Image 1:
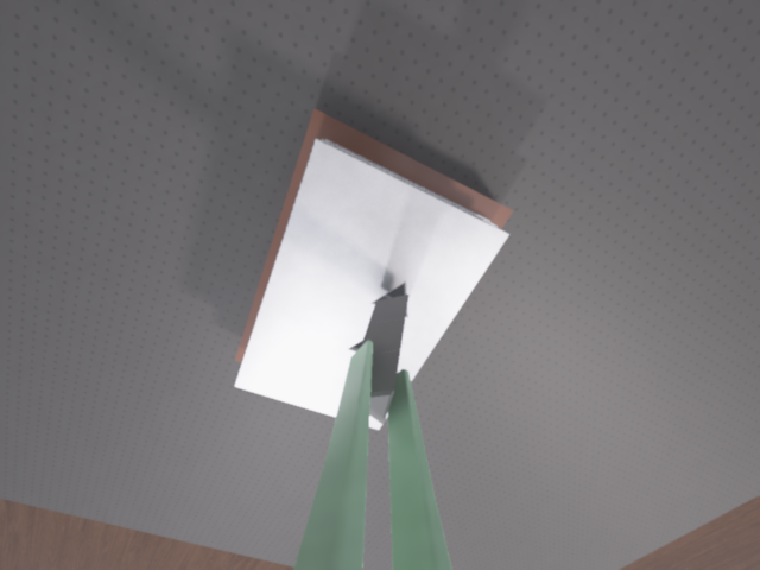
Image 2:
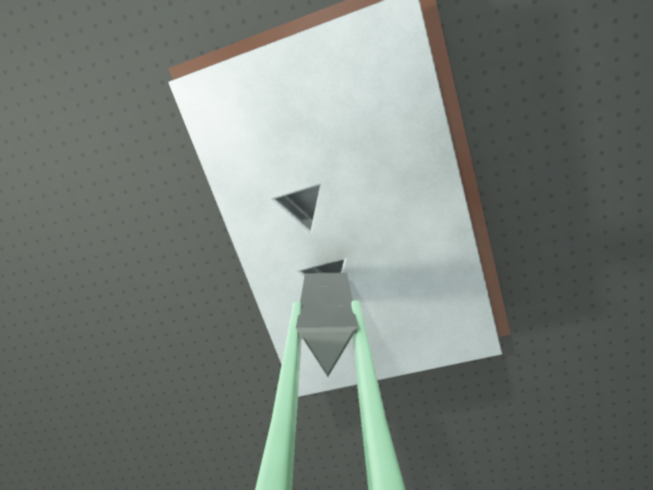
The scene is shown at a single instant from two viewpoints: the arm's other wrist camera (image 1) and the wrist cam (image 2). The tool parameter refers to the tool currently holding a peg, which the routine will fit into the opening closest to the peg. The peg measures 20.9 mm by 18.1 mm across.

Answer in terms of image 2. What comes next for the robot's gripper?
Swing the peg's rear end 4° left and 9° away from the camera, pivoting on its leading end. Twist it 17° counterclockwise, as seen from its rear end. Move the peg 0.0007 m left. Then guide it straight in.
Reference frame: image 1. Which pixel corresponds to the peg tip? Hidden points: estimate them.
(395, 305)
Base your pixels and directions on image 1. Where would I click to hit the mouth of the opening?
(395, 301)
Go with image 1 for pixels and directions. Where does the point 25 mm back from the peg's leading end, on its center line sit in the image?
(390, 329)
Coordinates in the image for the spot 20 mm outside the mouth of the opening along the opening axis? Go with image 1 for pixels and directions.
(397, 318)
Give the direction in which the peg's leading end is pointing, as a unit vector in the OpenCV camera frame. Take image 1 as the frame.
[0.16, -0.46, 0.87]
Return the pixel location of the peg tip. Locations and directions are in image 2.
(326, 284)
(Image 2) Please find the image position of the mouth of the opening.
(326, 277)
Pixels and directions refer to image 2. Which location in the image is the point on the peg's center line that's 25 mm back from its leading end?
(326, 299)
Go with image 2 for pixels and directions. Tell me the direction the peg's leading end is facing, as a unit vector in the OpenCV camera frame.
[-0.01, -0.19, 0.98]
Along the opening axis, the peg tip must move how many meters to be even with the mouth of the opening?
0.0067 m
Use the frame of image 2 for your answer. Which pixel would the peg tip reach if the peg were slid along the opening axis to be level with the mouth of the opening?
(327, 278)
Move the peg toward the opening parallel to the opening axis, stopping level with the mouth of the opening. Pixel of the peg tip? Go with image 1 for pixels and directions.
(394, 299)
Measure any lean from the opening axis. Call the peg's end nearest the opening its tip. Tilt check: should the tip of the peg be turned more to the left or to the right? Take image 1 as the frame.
left
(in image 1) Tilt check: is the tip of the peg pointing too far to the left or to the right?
right
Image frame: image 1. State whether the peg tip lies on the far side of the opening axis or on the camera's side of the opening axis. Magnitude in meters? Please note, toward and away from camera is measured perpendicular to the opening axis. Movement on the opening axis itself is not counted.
0.0009 m to the camera's side
